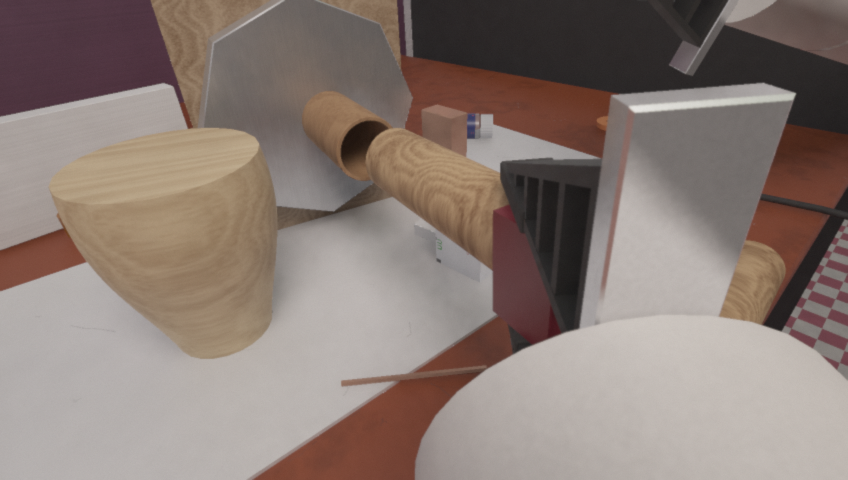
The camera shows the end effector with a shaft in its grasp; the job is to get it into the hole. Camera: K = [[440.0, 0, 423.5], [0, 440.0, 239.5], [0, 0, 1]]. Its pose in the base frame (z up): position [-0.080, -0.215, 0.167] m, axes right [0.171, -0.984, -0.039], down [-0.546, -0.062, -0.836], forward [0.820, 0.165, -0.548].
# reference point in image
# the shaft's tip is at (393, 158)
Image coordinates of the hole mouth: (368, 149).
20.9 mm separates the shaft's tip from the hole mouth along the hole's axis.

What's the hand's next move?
Swing the shaft's back end 3° down in the image, pivoting on its tip. Shift the shaft 4.4 mm left and 1.4 mm down in the image. Then slide it straight in.
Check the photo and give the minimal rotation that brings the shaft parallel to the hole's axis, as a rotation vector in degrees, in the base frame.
[2, -3, -1]
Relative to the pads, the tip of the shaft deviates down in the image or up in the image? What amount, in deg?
0°
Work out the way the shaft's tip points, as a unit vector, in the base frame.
[0.76, 0.65, -0.06]
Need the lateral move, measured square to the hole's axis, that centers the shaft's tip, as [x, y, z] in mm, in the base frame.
[-2.9, 3.5, -1.2]
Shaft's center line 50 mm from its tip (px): (446, 190)
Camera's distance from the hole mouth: 24.4 cm
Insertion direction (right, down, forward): [-0.49, -0.46, 0.74]
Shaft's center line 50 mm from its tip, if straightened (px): (445, 196)
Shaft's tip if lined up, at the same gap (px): (385, 162)
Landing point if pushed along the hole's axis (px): (376, 146)
